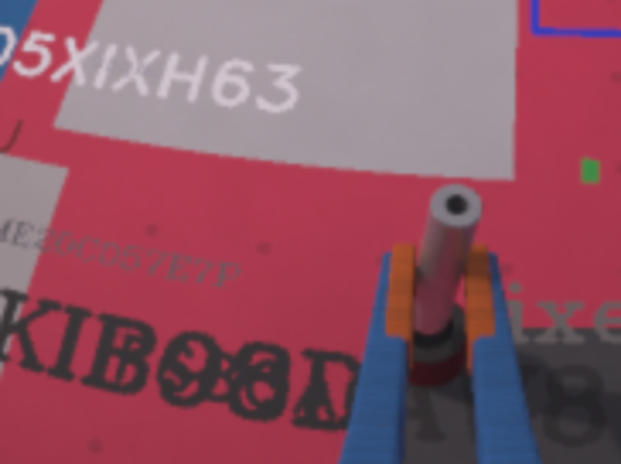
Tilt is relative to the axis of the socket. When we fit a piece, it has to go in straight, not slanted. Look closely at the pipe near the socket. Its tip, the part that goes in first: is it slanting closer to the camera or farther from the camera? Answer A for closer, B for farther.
A

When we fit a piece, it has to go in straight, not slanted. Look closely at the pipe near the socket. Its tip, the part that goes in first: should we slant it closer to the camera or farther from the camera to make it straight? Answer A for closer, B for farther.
B

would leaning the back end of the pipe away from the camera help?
no

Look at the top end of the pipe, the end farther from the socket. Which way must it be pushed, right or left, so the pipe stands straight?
Left

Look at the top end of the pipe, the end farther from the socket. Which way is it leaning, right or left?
Right

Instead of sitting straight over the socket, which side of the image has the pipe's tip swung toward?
Left
